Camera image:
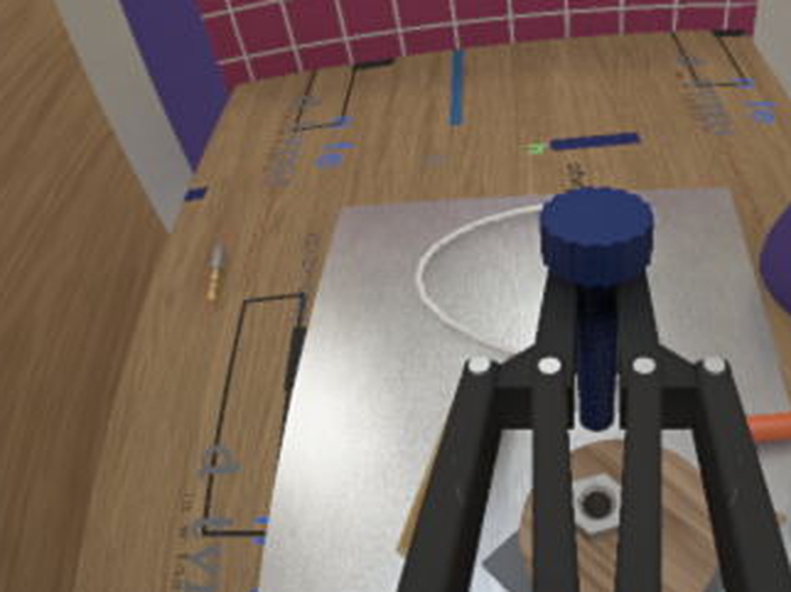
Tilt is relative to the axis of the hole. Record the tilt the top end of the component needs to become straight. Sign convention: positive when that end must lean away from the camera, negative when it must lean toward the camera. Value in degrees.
-12°
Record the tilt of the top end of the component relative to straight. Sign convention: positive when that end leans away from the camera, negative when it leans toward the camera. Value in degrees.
12°
